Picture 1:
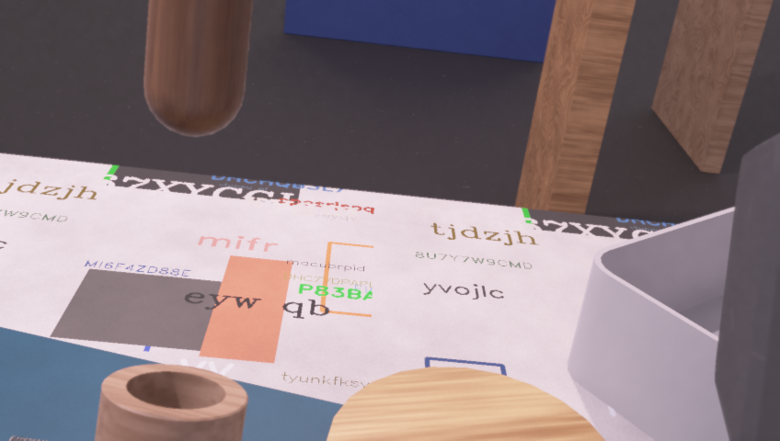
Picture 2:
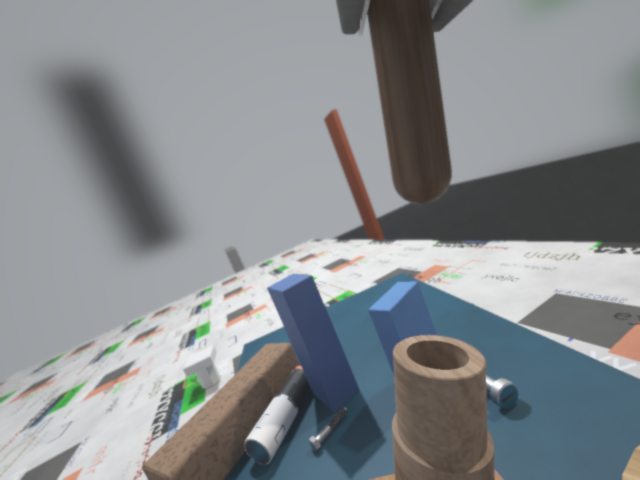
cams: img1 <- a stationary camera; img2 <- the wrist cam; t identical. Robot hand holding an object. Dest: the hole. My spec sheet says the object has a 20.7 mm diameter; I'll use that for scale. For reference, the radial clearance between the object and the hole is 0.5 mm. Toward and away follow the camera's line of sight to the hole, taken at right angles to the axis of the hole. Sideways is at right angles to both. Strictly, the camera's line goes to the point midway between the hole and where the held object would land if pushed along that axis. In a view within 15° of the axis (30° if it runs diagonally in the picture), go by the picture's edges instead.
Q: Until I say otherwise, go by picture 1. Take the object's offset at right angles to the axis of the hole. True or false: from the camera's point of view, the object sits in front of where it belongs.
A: False
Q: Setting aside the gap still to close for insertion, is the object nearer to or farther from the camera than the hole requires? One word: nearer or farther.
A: farther
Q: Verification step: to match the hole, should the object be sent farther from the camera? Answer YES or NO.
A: NO
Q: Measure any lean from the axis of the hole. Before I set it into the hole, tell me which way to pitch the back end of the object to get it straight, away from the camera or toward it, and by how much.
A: Away from the camera by 4.3°
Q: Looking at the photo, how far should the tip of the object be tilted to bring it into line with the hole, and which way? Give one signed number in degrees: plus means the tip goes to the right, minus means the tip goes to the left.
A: -3.4°
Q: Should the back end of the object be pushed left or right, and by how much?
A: Right, 3.4°
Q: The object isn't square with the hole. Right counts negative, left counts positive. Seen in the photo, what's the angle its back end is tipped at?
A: 3.4°
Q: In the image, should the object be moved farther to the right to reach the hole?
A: Yes
